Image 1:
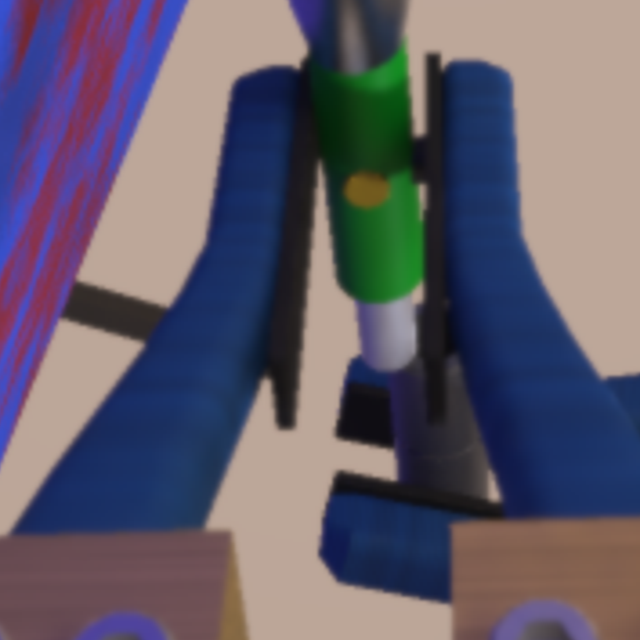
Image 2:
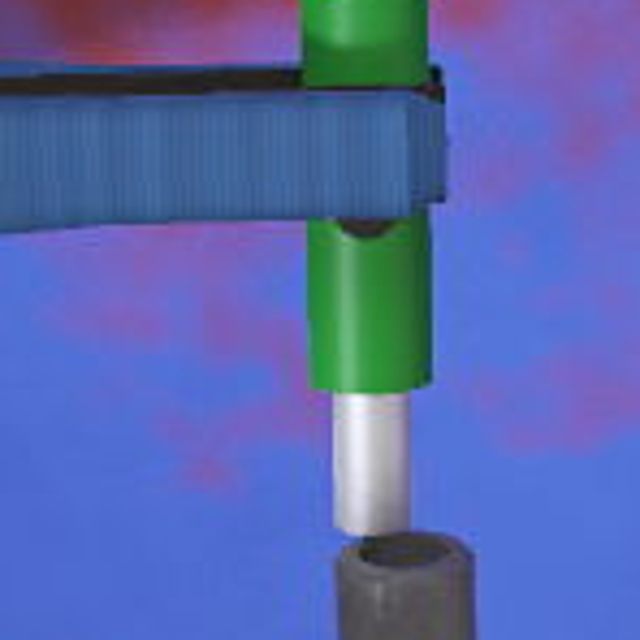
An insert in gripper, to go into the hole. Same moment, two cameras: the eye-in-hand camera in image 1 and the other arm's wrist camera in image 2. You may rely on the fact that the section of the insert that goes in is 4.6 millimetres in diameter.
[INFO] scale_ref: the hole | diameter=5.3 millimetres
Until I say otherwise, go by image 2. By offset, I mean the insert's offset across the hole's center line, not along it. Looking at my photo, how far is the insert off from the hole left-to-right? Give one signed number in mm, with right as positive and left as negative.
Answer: -2 mm

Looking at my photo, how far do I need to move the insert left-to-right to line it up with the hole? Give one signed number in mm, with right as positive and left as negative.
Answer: +2 mm

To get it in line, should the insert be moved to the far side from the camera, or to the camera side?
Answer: To the camera side, 4 mm.
